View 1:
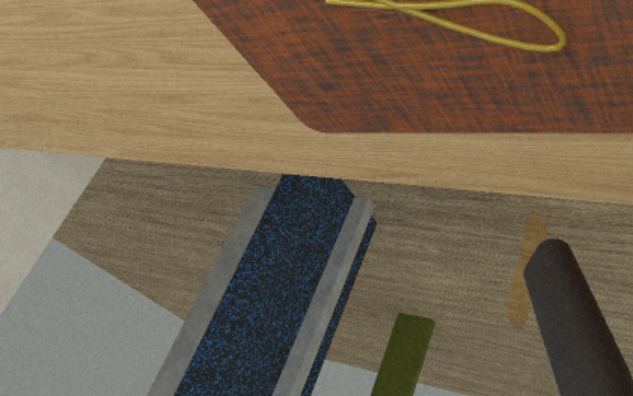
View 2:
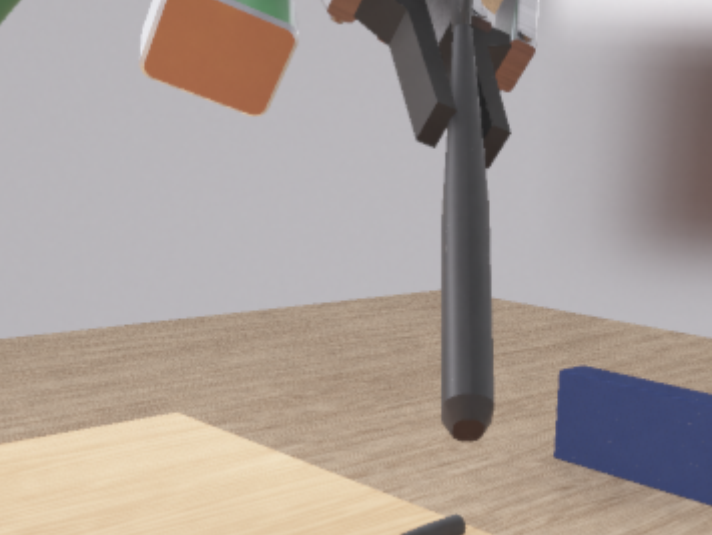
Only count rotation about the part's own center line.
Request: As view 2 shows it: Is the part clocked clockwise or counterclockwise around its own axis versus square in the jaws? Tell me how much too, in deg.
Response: Counterclockwise, 26.7 deg
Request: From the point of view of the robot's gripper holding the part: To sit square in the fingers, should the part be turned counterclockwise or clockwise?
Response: Counterclockwise
